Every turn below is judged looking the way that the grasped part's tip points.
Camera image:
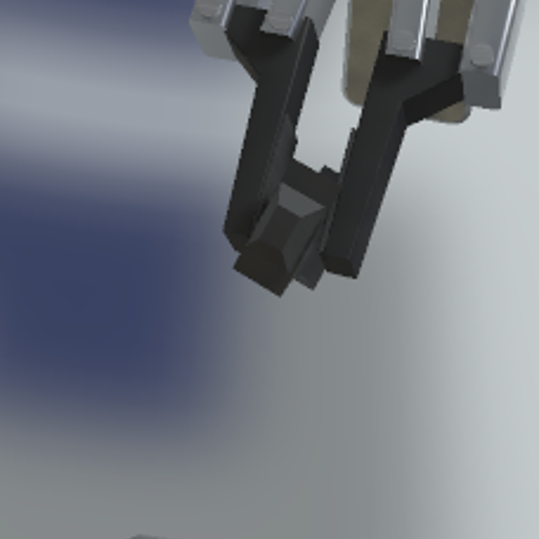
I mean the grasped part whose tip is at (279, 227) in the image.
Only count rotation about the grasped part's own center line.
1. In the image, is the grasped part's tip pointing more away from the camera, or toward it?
toward
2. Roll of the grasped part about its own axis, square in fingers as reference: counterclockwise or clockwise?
counterclockwise
